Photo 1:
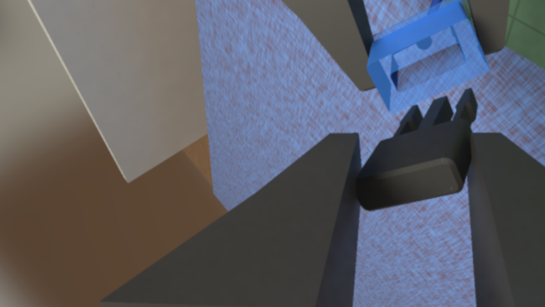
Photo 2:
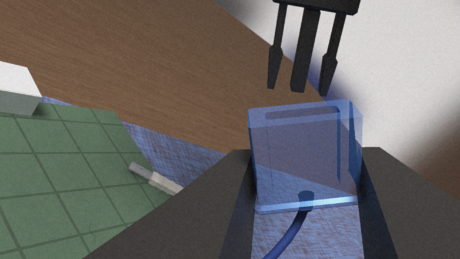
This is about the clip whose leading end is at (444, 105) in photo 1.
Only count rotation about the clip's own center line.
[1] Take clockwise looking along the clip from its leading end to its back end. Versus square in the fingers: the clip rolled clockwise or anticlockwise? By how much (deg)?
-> clockwise, 23°
